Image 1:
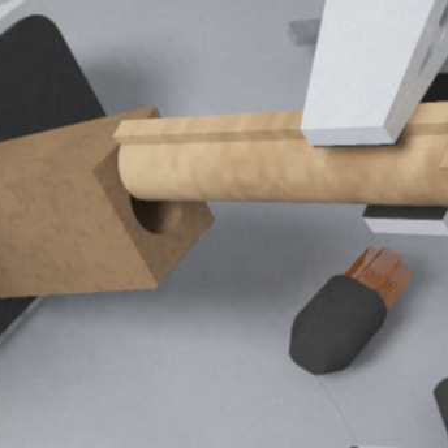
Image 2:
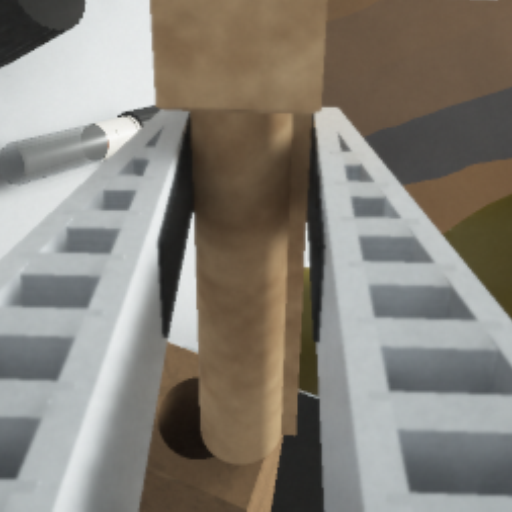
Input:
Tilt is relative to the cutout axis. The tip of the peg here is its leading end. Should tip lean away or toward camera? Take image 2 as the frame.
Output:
away
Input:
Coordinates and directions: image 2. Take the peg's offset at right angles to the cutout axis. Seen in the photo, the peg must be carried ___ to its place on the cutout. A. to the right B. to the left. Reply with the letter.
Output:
B
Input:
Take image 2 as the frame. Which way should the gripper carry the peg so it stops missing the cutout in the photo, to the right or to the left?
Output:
It should carry it to the left.
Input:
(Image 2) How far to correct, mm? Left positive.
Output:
7.1 mm
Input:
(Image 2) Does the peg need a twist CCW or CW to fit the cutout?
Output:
It needs an 18° twist CW.
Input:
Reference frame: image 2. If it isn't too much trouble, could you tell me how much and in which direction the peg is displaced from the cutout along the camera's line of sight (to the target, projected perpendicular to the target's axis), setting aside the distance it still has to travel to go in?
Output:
2.1 mm toward the camera
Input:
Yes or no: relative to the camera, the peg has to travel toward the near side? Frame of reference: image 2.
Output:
No
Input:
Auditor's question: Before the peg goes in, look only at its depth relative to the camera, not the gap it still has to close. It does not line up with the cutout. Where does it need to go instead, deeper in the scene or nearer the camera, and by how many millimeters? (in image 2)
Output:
Deeper in the scene, 2.1 mm
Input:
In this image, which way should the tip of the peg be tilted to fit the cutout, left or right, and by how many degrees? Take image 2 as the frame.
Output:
Left, 4 degrees
